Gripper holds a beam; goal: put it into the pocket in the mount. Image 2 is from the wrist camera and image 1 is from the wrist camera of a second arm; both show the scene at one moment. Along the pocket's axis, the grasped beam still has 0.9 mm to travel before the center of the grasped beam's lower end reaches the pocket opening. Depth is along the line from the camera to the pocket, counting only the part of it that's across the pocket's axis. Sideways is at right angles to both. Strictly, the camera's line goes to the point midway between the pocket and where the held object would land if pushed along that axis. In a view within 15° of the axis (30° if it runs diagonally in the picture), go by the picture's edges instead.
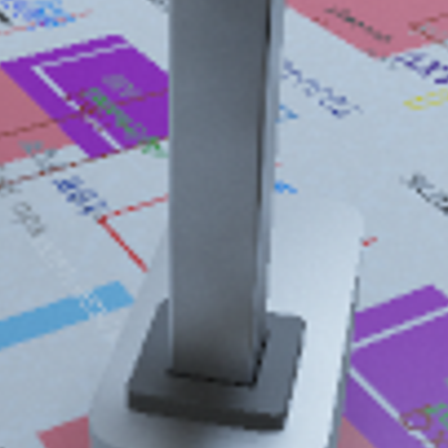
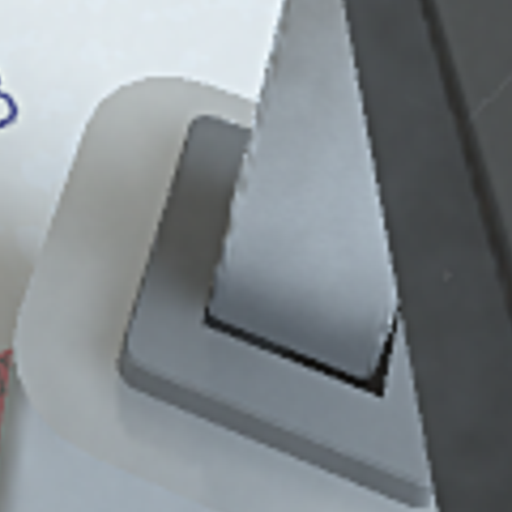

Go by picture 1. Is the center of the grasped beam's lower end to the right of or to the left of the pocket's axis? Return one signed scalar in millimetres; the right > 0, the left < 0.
-0.1

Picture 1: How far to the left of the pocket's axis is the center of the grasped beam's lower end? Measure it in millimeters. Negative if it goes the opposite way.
+0.1

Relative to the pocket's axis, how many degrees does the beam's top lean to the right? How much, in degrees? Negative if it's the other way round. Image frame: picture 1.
+1

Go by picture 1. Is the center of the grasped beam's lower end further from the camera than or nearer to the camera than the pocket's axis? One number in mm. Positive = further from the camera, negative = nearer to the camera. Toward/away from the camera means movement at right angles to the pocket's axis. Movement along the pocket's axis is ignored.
-0.5

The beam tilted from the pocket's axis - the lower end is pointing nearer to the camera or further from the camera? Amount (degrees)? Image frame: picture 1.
0 deg
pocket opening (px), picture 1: (218, 352)
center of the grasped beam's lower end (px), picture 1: (218, 350)
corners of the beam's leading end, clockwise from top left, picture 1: (187, 319), (266, 331), (251, 384), (168, 370)
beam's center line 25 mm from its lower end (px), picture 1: (221, 240)
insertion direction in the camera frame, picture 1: [0.02, 0.83, 0.56]
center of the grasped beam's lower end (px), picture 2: (304, 276)
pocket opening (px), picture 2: (308, 283)
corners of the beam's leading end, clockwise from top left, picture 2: (243, 178), (402, 239), (371, 382), (204, 313)
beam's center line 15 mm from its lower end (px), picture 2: (331, 186)
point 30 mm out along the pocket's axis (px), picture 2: (369, 92)
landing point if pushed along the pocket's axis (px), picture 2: (303, 281)
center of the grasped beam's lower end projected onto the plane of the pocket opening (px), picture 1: (218, 354)

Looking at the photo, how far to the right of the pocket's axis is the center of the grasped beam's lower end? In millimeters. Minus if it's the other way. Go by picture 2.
-0.5
